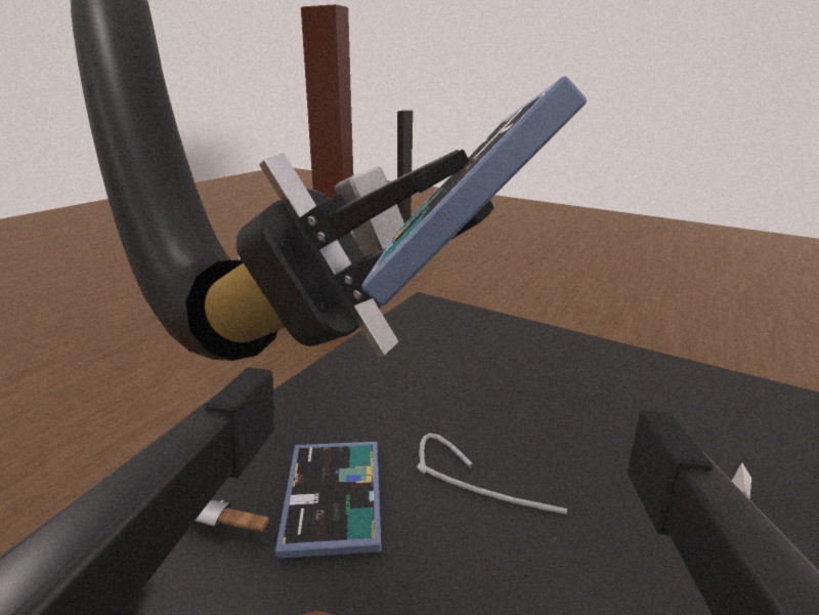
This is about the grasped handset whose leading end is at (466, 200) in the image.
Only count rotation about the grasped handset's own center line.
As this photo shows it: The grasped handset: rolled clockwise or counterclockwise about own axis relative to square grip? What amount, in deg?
Counterclockwise, 16°

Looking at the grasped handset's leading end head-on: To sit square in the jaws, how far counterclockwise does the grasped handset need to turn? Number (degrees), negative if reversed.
-16

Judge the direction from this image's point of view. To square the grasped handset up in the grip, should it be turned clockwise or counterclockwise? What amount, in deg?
Clockwise, 16°
